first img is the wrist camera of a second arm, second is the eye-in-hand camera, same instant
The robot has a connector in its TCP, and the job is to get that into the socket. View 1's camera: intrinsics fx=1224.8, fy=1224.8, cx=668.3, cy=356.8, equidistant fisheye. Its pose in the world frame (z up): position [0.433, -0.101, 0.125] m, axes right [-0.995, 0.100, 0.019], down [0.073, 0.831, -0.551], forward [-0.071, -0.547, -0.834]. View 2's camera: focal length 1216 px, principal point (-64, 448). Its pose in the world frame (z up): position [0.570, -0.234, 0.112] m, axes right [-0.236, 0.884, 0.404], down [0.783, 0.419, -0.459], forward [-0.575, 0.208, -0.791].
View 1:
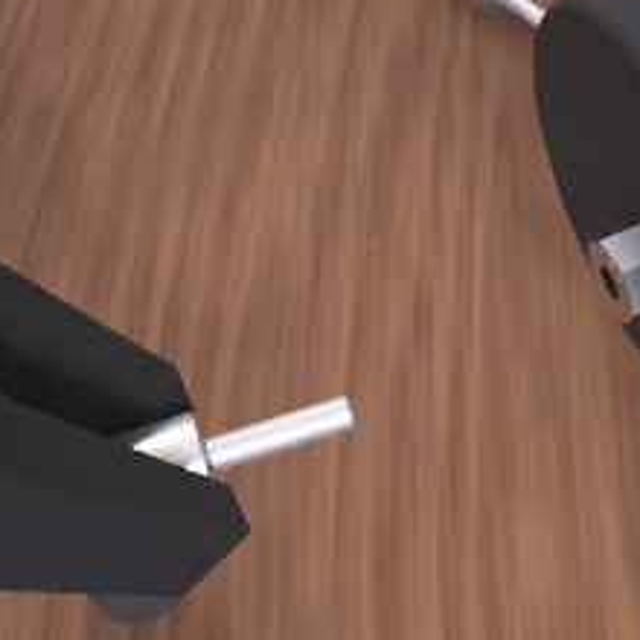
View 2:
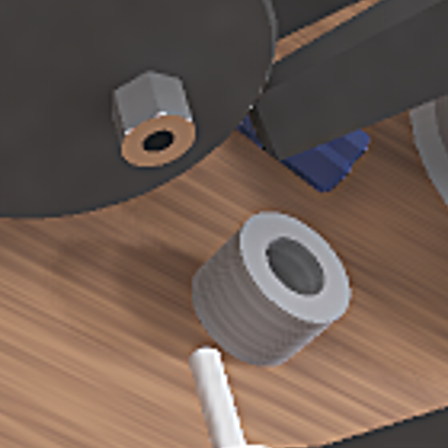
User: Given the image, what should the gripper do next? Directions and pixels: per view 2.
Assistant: Tilt the connector's back end 7 deg away from the camera, pivoting on its tip. Shift the connector 2.1 mm right and 1.9 mm toward the camera. Then slide it straight in.
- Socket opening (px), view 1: (609, 282)
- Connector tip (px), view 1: (353, 410)
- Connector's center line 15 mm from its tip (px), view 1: (230, 449)
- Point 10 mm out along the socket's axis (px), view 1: (534, 315)
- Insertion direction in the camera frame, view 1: [0.87, -0.40, 0.29]
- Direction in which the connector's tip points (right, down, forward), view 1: [0.90, -0.29, 0.32]
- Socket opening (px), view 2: (158, 141)
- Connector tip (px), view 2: (202, 354)
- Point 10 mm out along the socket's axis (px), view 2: (174, 197)
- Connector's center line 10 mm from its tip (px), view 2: (220, 416)
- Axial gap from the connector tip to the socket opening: 33.7 mm
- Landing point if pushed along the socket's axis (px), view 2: (146, 154)
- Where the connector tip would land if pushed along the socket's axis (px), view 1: (609, 295)
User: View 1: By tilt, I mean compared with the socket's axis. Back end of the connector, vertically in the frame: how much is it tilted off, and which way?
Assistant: 7°, up
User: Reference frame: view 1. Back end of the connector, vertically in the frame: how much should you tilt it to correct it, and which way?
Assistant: 7°, down
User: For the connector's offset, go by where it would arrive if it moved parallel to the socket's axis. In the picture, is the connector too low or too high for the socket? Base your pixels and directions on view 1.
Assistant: It's too low in the picture.
